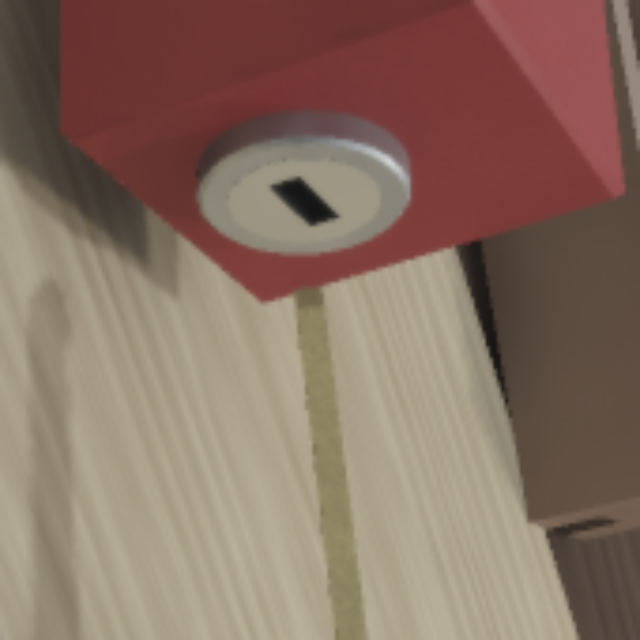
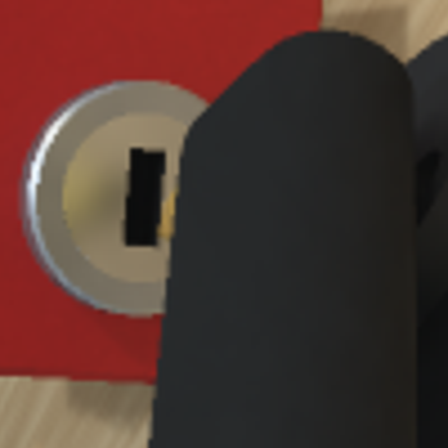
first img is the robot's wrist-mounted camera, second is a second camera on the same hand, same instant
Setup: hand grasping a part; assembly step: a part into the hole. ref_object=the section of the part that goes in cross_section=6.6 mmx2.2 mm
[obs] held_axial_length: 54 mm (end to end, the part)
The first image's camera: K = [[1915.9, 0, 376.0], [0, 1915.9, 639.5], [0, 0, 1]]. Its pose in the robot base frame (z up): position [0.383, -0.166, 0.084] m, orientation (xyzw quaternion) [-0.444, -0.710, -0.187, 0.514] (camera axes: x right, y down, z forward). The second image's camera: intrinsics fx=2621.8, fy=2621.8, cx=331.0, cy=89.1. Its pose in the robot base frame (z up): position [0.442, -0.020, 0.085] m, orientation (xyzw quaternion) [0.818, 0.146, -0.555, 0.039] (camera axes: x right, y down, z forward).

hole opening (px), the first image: [304, 201]
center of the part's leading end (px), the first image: [307, 294]
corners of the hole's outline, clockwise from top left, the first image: [268, 186], [298, 175], [339, 216], [310, 226]
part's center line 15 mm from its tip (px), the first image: [329, 462]
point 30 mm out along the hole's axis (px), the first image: [321, 539]
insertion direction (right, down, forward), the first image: [-0.06, -0.94, 0.32]
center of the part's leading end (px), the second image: [183, 203]
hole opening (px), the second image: [144, 197]
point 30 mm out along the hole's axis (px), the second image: [294, 209]
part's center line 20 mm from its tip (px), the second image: [269, 201]
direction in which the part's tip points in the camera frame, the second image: [-0.33, 0.05, 0.94]
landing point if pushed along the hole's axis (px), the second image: [144, 200]
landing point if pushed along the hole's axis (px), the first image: [303, 200]
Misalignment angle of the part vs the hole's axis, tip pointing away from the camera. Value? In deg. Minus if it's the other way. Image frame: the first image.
0
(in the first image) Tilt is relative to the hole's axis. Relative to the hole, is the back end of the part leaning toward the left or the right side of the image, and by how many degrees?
Toward the right side, 4 degrees
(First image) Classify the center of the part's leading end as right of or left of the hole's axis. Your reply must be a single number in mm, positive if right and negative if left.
-0.1
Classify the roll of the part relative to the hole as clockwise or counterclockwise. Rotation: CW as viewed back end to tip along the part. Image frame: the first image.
clockwise
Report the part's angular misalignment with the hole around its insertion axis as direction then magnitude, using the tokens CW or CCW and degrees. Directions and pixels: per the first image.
CW 26
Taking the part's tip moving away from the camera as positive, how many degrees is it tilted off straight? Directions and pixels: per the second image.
3°
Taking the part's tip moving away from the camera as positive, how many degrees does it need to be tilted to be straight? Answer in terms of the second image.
-3°
